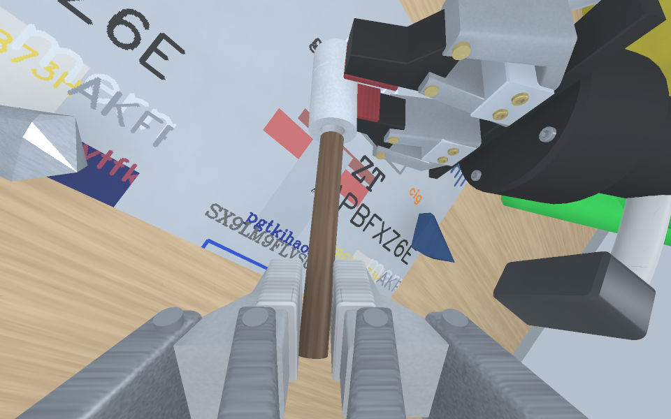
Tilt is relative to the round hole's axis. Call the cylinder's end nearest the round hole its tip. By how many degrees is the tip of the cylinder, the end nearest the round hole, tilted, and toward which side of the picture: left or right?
2° to the right

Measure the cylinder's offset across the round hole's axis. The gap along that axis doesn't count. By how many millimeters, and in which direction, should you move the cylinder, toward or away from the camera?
4.3 mm away from the camera
